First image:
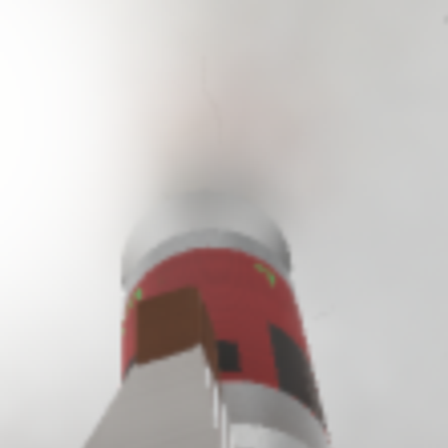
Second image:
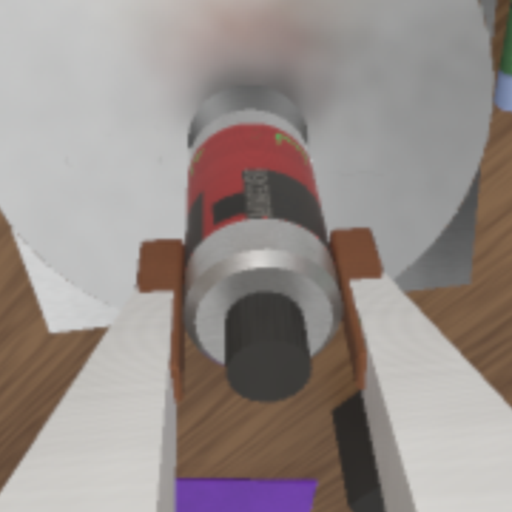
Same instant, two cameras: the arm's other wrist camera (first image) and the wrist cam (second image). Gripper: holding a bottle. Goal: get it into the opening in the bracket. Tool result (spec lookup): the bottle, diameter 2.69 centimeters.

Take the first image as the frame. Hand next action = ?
It's lined up and straight, so push it straight in.
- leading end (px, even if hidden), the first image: [209, 303]
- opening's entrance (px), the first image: [206, 272]
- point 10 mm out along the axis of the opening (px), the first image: [209, 301]
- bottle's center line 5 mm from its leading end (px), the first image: [211, 318]
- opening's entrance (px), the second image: [248, 142]
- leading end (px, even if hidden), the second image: [249, 162]
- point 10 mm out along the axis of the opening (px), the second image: [250, 163]
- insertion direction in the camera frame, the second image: [-0.08, -0.63, 0.77]
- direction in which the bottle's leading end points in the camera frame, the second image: [-0.08, -0.63, 0.77]
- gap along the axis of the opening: 9.9 mm
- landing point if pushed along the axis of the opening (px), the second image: [247, 142]
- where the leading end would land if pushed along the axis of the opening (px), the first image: [206, 274]
